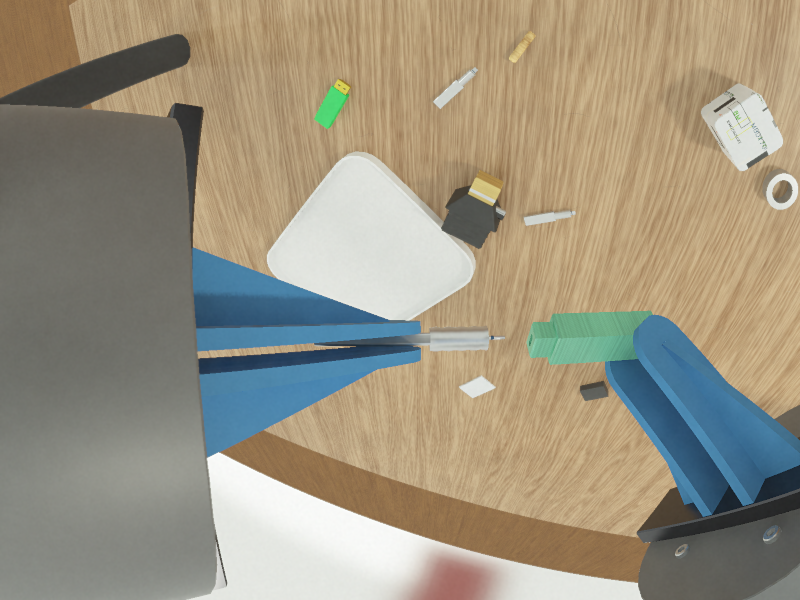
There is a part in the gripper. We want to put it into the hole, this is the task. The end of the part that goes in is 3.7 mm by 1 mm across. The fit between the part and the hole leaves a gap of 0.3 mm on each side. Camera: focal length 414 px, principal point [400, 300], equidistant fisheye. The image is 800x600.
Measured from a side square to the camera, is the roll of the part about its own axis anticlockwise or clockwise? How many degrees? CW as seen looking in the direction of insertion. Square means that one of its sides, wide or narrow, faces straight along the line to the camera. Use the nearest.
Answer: Unclear from this view: probably between 9° clockwise and 23° anticlockwise. I'd look again from closer, or from another side.
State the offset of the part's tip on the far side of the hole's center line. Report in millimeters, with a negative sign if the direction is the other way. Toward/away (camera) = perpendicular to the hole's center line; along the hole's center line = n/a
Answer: -1.2
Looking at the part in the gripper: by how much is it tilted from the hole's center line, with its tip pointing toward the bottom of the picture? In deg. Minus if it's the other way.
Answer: 0
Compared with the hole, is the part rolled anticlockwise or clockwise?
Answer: clockwise
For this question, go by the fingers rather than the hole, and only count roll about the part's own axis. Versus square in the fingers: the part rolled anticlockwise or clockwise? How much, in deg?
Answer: Unclear from this view: somewhere between 15° clockwise and 18° anticlockwise. I'd look again from closer, or from another side.
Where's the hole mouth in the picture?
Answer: [530, 340]
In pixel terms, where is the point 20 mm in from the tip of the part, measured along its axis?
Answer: [425, 339]
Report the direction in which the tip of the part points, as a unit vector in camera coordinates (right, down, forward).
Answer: [1.00, -0.02, -0.02]
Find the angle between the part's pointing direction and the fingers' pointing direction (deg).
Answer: 42°
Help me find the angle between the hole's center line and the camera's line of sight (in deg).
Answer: 73°
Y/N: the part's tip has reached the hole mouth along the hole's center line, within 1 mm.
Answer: no
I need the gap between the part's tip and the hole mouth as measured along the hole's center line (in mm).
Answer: 7.6 mm
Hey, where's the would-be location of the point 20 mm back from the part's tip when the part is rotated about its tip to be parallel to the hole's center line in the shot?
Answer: [425, 339]
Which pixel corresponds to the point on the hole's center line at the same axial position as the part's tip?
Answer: [502, 341]
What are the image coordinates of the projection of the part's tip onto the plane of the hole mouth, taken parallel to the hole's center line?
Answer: [531, 336]
